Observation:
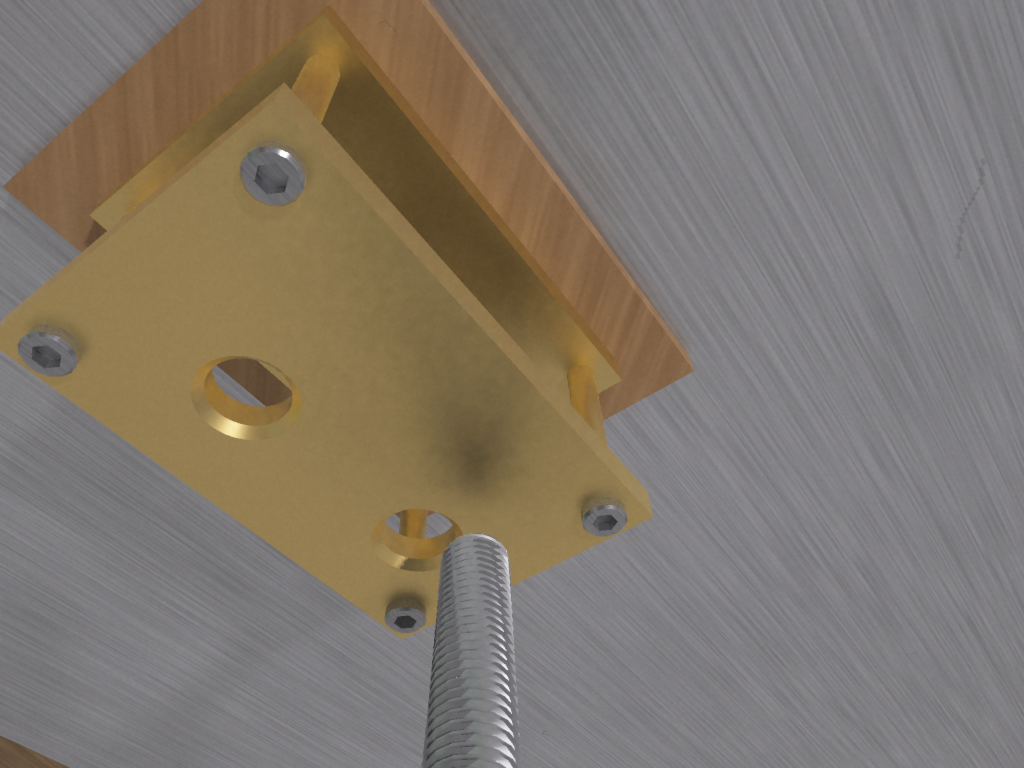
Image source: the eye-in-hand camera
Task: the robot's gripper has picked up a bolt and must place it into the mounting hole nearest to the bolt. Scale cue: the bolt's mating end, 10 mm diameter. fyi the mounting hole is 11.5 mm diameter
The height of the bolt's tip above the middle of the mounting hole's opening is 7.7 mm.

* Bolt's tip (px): (475, 561)
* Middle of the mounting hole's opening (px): (417, 541)
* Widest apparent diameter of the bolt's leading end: 67 px
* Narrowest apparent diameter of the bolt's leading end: 58 px
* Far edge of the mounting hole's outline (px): (417, 565)
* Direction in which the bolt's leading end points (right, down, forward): [-0.03, -0.32, 0.95]
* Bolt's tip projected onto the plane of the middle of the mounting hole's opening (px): (475, 521)

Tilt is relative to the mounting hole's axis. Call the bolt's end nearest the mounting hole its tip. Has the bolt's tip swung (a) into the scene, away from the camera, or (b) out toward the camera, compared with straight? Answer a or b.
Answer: a

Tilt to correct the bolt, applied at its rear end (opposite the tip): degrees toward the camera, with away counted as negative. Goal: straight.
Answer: -19°

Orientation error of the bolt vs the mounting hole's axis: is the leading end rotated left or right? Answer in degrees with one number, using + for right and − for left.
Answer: 1

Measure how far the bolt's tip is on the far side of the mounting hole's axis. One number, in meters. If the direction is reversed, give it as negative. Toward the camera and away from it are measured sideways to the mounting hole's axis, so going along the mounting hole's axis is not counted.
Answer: -0.0047

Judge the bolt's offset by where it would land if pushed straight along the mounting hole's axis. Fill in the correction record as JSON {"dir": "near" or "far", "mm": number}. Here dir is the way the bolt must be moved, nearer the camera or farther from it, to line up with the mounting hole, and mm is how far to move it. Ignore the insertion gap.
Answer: {"dir": "far", "mm": 4.7}
